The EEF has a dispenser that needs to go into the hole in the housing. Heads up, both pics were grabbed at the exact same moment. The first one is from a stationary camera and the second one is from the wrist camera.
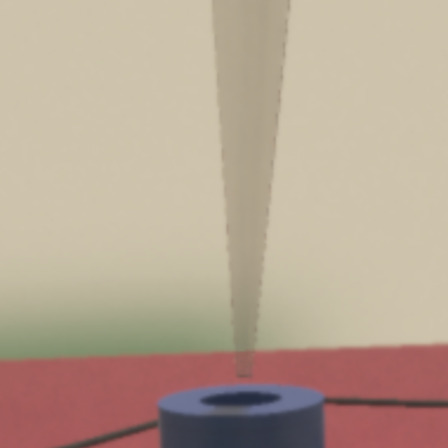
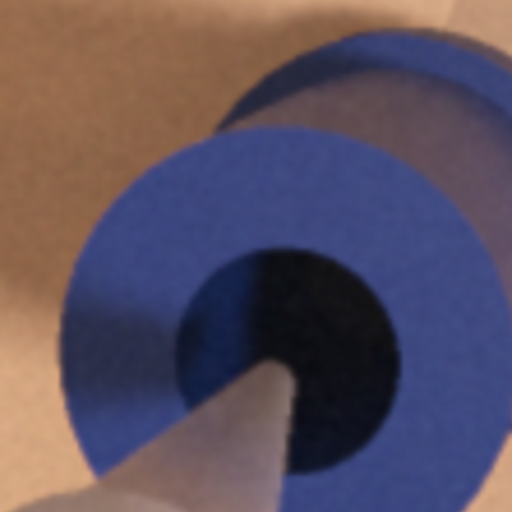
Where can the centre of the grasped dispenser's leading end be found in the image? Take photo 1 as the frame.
(243, 376)
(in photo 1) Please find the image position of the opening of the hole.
(240, 399)
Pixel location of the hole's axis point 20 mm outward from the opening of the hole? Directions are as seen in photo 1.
(234, 251)
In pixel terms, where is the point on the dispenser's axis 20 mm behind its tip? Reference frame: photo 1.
(246, 227)
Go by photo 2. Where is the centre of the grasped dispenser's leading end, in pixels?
(271, 383)
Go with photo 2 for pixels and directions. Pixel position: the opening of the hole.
(287, 362)
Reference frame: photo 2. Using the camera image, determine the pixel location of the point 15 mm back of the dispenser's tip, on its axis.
(233, 447)
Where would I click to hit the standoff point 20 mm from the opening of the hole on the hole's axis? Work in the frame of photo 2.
(230, 419)
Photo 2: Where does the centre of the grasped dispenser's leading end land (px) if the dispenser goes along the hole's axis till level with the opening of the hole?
(279, 375)
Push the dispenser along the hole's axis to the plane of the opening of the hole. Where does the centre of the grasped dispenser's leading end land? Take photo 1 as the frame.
(244, 399)
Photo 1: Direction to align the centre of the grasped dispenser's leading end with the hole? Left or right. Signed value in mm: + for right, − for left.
-0.6
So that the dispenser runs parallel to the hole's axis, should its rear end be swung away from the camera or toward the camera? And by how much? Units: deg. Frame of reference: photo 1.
0 degrees
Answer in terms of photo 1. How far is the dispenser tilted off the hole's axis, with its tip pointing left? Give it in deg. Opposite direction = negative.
+3
